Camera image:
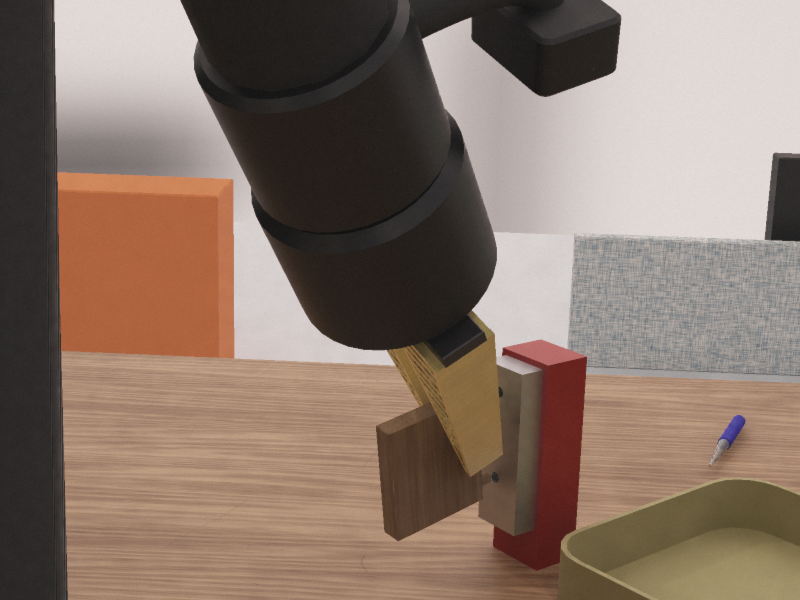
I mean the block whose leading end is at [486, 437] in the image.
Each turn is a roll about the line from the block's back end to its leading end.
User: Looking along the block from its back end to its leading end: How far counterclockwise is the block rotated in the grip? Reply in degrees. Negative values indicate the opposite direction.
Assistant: 17
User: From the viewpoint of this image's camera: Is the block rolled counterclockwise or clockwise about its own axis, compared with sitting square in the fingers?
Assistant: Counterclockwise
